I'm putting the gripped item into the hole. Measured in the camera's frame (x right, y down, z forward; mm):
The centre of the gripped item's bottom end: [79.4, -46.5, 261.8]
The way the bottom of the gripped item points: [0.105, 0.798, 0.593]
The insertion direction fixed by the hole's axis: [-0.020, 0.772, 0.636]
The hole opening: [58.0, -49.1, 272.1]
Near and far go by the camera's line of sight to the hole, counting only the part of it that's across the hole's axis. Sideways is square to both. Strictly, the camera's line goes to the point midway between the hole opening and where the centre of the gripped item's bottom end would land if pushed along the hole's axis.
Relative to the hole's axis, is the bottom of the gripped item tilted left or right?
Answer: right

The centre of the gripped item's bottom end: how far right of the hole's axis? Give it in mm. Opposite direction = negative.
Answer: 23.1

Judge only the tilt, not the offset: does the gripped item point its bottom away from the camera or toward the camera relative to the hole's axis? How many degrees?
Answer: 1 deg toward

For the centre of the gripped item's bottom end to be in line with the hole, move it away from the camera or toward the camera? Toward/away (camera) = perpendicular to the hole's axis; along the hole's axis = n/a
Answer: away
